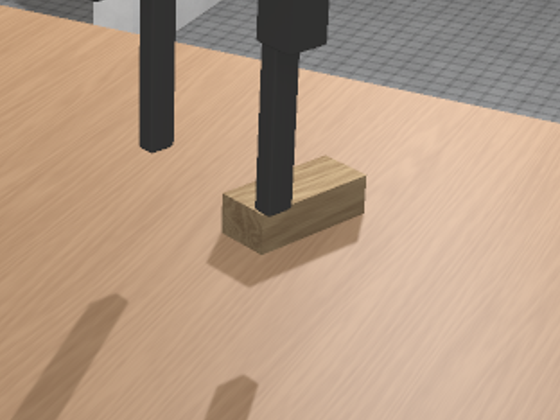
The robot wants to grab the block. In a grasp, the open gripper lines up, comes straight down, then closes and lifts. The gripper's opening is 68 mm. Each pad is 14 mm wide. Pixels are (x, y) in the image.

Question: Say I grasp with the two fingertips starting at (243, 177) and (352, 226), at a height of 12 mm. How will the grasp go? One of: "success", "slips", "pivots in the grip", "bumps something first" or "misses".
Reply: success
